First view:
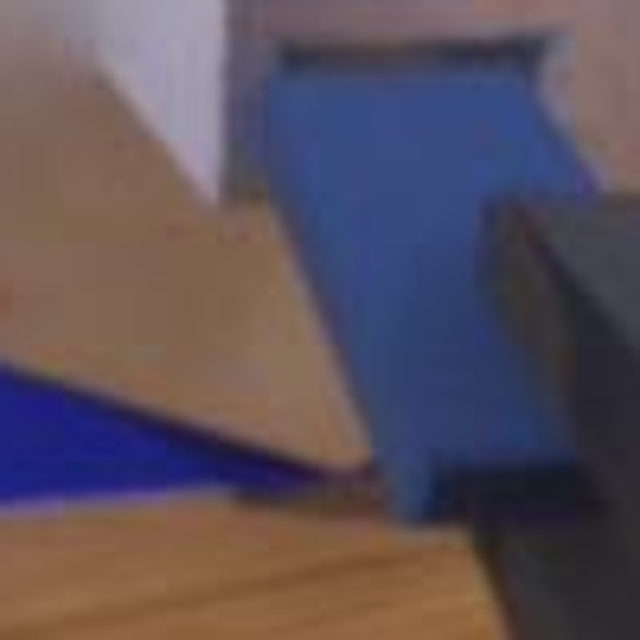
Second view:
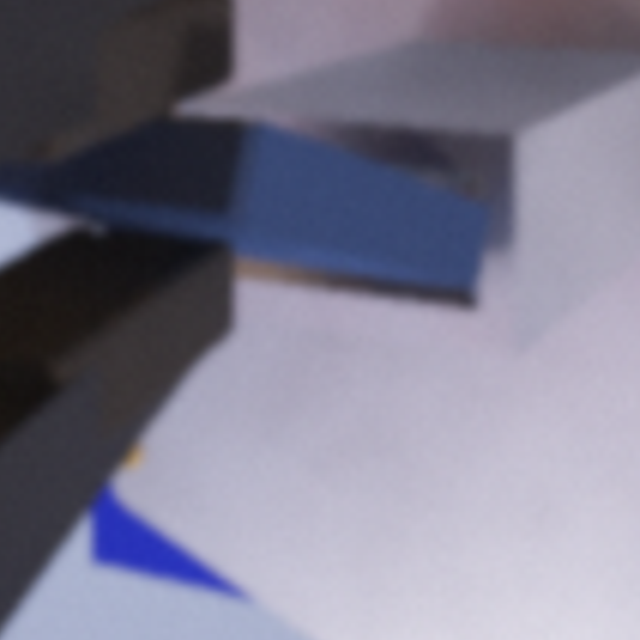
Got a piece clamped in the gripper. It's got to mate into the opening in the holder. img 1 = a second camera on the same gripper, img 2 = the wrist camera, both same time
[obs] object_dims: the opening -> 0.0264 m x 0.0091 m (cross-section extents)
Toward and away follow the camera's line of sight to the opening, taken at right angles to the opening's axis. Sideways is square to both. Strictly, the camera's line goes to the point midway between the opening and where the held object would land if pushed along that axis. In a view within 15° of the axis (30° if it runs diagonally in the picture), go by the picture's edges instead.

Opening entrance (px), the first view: (418, 92)
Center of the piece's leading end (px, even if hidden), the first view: (380, 97)
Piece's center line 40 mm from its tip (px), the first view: (558, 433)
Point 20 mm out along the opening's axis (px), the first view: (515, 158)
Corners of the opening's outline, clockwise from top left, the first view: (284, 49), (553, 40), (547, 133), (281, 146)
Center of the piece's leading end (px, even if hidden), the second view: (371, 234)
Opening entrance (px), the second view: (339, 226)
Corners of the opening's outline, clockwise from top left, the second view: (227, 167), (460, 192), (460, 288), (227, 257)
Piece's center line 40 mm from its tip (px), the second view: (137, 167)
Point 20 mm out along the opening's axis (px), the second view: (225, 281)
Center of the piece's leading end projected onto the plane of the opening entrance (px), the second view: (378, 231)
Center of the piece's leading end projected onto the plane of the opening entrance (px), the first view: (374, 93)
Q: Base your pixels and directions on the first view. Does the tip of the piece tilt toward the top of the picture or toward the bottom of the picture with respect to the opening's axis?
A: Up
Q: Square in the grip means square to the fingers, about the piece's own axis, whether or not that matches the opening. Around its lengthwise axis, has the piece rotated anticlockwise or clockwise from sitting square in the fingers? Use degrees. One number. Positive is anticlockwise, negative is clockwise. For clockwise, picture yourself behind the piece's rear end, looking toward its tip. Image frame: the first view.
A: 0
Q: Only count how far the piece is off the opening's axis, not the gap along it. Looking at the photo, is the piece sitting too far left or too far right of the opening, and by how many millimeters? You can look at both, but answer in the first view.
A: Too far left, 4.3 mm
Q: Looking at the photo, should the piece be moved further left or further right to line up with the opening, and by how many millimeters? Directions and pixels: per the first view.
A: Further right, 4.3 mm
